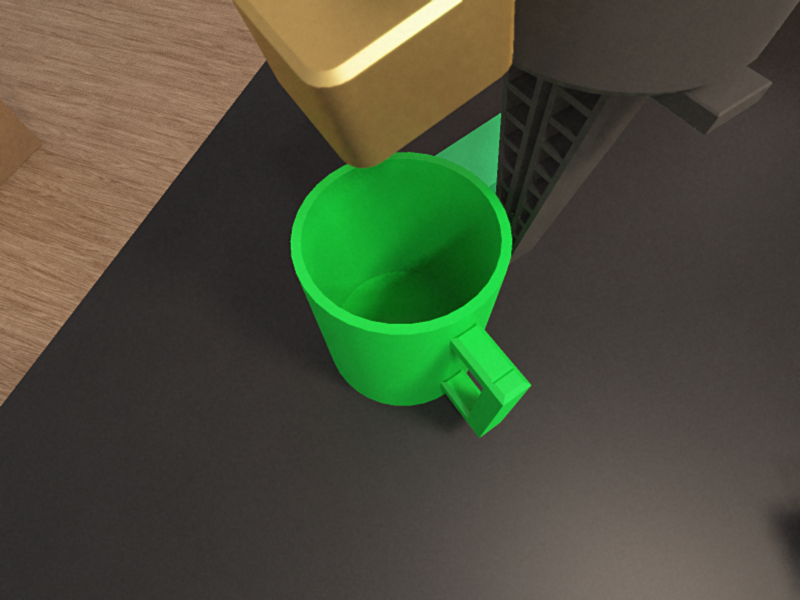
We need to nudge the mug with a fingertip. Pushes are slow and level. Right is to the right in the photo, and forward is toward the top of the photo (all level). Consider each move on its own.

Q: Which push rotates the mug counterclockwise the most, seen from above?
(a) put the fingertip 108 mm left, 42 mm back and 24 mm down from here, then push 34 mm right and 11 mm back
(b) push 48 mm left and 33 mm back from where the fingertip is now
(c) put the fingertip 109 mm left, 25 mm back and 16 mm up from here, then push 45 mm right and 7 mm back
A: (a)
